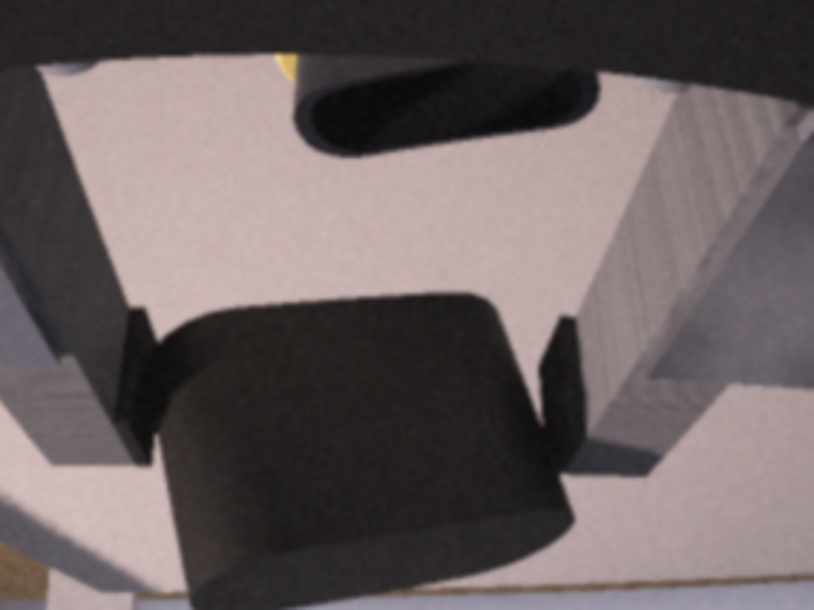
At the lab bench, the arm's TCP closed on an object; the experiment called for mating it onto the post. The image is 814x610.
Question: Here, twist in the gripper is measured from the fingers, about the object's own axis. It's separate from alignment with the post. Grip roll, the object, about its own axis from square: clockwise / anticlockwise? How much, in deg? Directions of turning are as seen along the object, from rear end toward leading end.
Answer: clockwise, 12°

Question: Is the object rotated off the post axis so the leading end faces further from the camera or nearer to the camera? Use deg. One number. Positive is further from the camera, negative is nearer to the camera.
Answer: 4

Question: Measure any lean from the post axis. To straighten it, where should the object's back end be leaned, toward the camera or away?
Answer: It should be leaned away from the camera.

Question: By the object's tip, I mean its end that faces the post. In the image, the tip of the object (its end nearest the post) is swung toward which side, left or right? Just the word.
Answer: left

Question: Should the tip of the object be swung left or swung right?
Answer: It should be swung right.

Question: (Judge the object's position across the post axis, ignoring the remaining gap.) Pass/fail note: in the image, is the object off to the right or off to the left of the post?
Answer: Off to the left

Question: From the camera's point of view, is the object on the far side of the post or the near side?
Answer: The far side

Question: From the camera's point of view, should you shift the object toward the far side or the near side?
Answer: The near side

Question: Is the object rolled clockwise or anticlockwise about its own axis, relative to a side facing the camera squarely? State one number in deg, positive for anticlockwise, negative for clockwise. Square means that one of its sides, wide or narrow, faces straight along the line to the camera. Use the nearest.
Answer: -20

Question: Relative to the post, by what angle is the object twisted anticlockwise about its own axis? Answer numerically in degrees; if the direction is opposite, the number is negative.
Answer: -31

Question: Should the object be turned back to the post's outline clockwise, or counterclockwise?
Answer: counterclockwise

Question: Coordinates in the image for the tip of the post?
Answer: (445, 105)

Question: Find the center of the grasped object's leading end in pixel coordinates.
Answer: (328, 347)

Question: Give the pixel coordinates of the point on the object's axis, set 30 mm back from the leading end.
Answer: (386, 549)

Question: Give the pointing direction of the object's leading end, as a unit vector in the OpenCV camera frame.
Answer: [-0.25, -0.91, 0.34]

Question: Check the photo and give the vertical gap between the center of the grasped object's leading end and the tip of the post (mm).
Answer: 31 mm

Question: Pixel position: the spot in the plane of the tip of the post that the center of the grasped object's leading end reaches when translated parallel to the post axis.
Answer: (332, 166)

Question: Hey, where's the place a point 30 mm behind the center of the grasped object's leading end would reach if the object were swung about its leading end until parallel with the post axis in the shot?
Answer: (326, 561)

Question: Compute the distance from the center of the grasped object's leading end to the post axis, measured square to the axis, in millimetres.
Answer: 22 mm
